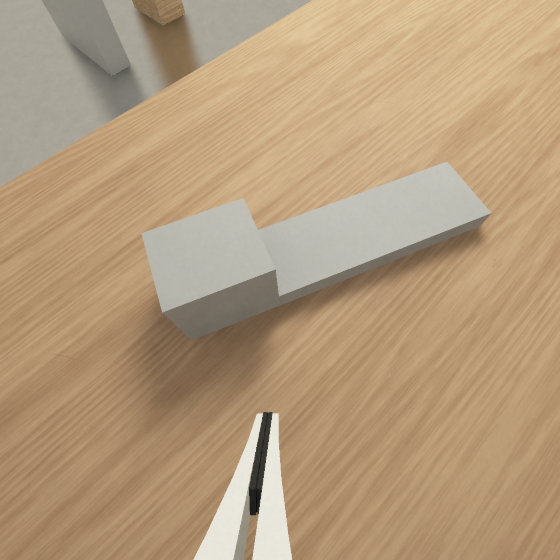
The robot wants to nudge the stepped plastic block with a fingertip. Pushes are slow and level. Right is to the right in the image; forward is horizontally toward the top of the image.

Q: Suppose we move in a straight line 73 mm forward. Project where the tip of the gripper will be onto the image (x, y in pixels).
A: (270, 244)

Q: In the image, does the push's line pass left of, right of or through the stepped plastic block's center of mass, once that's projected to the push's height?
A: Left of it

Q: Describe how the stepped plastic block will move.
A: It slides, and turns clockwise by about 10° (seen from above).
